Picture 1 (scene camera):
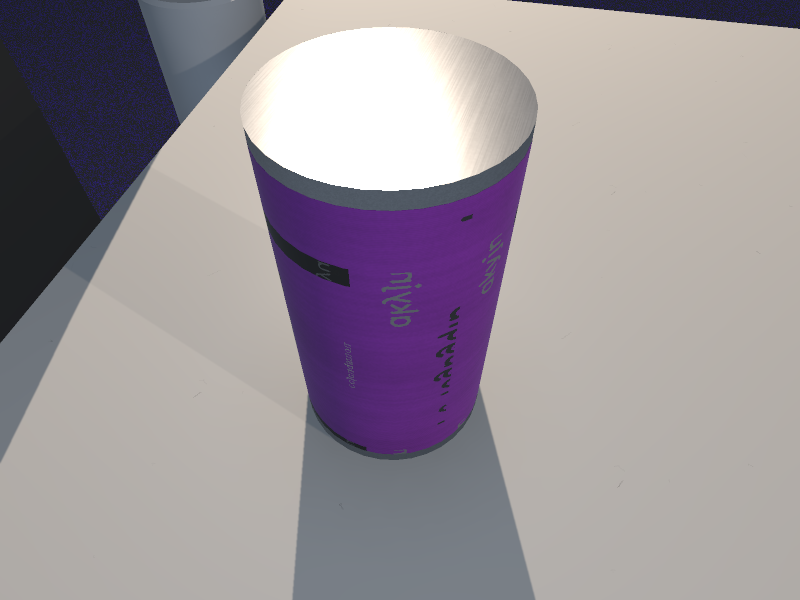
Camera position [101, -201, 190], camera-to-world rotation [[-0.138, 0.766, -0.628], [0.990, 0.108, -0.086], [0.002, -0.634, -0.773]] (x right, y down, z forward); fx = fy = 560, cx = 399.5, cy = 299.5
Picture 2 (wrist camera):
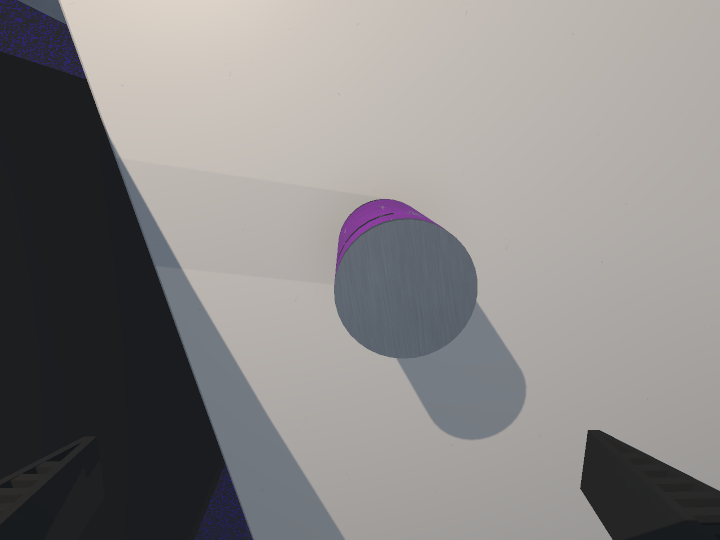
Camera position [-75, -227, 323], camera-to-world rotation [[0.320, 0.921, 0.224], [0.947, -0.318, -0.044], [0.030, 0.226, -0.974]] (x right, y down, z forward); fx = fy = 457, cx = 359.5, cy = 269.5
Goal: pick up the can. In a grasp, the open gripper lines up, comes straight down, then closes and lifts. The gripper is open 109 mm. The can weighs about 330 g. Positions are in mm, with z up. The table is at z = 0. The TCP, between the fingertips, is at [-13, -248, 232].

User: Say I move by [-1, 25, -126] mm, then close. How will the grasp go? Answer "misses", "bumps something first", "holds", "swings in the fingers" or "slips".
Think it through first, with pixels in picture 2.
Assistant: Open fingertips: [282, 284] and [503, 283]
Their height above the table: 106 mm
Way in: clear.
The fingers overlap it by 16 mm from their tips.
Width at the pads: 65 mm
Once gripped, the pads press on it head-on.
Weight: about 330 g
Center of mass: [392, 263], 0 mm horizontally from the middle of where it's gripped
The pads can hold that.
Answer: holds
